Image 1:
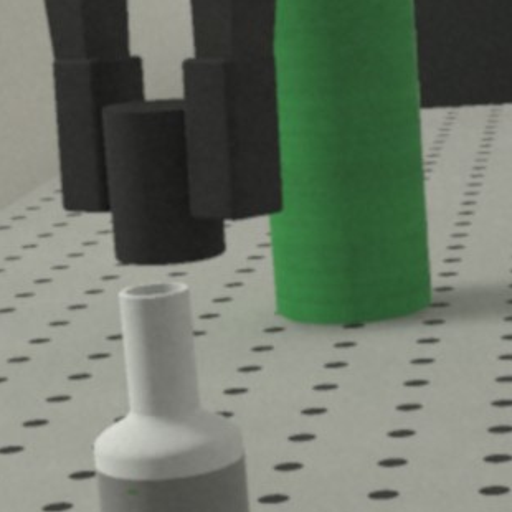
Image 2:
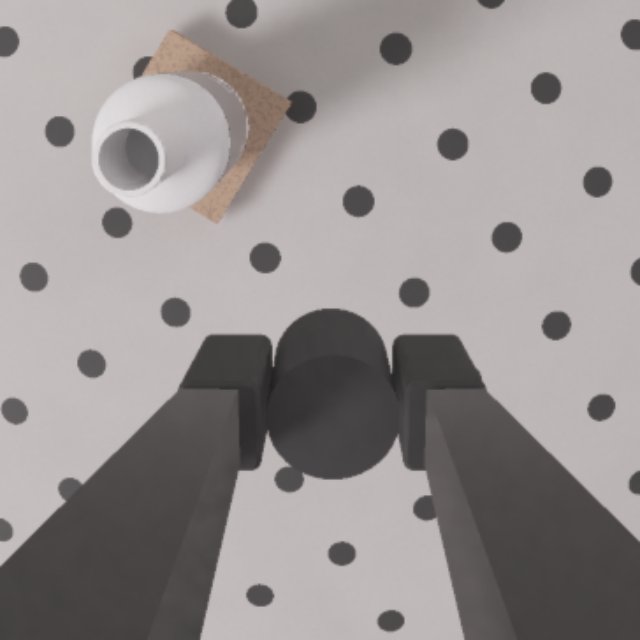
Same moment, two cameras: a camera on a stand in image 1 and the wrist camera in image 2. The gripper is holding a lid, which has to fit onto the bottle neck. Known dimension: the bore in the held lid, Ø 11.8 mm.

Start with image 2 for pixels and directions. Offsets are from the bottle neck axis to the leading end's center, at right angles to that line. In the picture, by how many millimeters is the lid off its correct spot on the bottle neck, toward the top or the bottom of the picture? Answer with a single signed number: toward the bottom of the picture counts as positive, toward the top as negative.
+26 mm
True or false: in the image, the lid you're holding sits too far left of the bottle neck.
False
